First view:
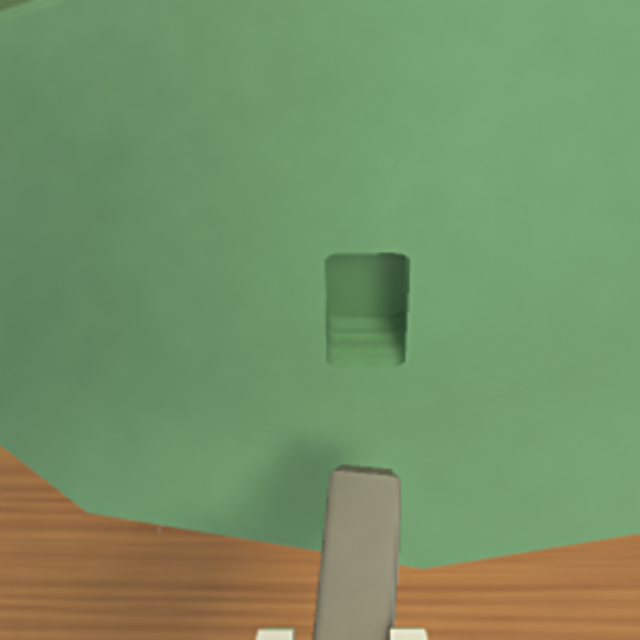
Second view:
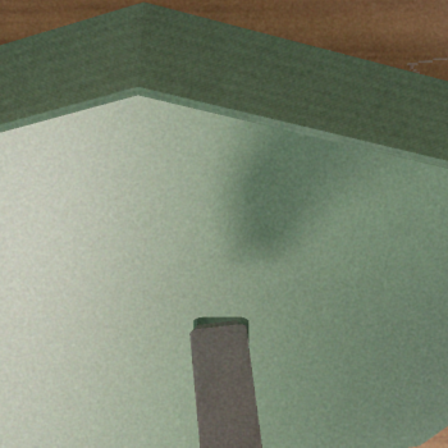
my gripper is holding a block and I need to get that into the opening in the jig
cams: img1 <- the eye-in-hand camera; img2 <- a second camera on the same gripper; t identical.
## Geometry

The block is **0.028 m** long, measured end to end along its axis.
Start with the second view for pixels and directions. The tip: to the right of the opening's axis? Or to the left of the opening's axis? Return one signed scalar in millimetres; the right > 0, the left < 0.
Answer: -0.3
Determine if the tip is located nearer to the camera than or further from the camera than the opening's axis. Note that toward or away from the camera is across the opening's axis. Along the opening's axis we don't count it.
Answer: Nearer
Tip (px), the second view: [219, 356]
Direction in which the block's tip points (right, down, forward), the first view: [0.12, -0.74, 0.67]
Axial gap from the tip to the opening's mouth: 7.9 mm
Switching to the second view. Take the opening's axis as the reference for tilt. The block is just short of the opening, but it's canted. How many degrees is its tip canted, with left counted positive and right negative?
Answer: +6.1°
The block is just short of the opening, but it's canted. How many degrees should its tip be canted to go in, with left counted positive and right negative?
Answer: -6.1°
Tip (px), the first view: [367, 501]
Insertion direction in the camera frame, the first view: [0.01, -0.71, 0.71]
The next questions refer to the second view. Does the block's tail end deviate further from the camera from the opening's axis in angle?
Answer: No
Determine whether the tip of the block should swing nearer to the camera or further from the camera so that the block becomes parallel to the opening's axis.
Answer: Nearer
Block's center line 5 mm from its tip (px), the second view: [224, 403]
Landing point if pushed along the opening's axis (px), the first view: [364, 412]
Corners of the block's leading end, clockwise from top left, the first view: [341, 463], [391, 468], [390, 535], [345, 531]
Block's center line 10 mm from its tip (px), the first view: [356, 629]
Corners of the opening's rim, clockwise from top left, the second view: [192, 317], [249, 316], [249, 377], [197, 378]
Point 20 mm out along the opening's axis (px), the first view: [374, 573]
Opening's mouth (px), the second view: [222, 348]
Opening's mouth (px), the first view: [366, 313]
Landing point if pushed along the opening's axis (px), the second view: [219, 285]
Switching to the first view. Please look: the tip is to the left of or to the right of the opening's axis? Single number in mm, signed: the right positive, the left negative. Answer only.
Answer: -0.4
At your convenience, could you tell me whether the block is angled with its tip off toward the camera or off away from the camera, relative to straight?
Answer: Toward
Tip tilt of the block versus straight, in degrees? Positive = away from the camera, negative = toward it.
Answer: -2.5°
